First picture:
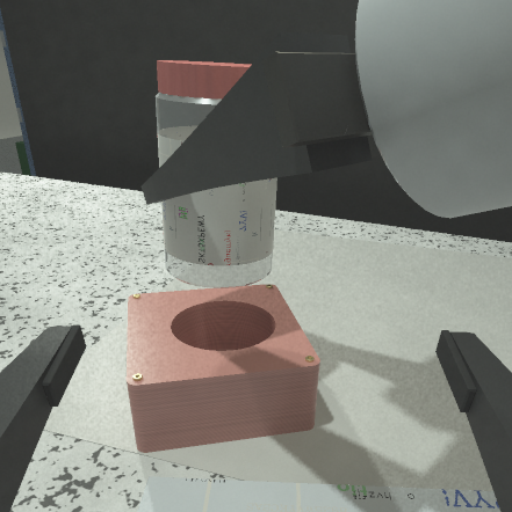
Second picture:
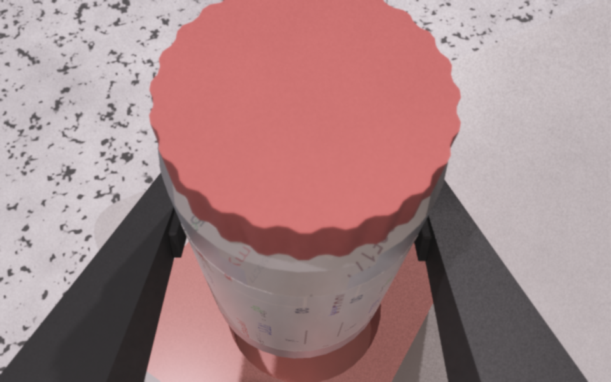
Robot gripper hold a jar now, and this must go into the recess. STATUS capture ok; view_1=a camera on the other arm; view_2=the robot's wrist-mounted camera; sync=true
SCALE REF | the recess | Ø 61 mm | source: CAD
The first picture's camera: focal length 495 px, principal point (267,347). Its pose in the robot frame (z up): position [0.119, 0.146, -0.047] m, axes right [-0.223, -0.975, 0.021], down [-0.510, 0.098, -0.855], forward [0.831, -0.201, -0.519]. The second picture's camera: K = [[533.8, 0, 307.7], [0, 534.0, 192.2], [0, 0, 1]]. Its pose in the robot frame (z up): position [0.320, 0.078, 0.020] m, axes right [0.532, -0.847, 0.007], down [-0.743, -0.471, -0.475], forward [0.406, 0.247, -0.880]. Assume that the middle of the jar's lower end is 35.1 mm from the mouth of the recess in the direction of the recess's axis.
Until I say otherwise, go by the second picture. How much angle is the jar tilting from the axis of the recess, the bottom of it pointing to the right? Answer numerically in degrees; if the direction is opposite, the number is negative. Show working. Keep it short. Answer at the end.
Bottom at (298,271)
50 mm back along its center line: (301,206)
If it were straight, that would be at (296,203)
The difference has a component of 4.7 px to the right
At about 3.93 px/mm, that's 4.7 / 3.93 = 1.2 mm
Its back end leans asin(1.2 / 50) = 1° that way, so its bottom points to the left
=> -1
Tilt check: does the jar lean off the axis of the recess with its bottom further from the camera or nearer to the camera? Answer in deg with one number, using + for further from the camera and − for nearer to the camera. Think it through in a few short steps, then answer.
If it were straight, the jar would be seen about 20° from end-on
It's seen about 19° from end-on
Its back end leans 20 - 19 = 1° nearer to the camera, so its bottom points further from the camera
=> +1
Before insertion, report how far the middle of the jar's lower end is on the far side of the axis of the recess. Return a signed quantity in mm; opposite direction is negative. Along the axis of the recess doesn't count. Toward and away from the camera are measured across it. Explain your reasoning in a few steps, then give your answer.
The second picture: bottom at (298,271), recess at (303,302)
The first picture: bottom at (219,268), recess at (223,323)
Let g be the gap along the axis, d the offset away from the second picture's camera, and s the offset to the right in the second picture
s ≈ -1.9 mm
In the second picture it looks 10.2 mm out along the axis: 0.29 g + 0.96 d + 0.01 s = 10.2
In the first picture it looks 30.3 mm out along the axis: 0.88 g + 0.36 d + 0.31 s = 30.3
Solving: g = 35.1 mm, d = 0.0 mm
=> 0.0
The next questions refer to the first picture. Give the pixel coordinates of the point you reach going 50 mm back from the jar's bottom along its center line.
(219,173)
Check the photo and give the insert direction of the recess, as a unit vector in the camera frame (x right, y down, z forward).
[-0.02, 0.85, 0.52]
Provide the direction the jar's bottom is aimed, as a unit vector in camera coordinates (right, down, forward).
[-0.05, 0.86, 0.51]
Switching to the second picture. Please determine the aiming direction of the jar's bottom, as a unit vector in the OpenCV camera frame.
[-0.03, 0.46, 0.89]
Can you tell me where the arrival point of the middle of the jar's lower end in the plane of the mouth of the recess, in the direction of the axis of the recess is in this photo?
(298,302)
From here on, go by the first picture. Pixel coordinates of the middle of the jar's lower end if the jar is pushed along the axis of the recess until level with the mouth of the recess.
(221,324)
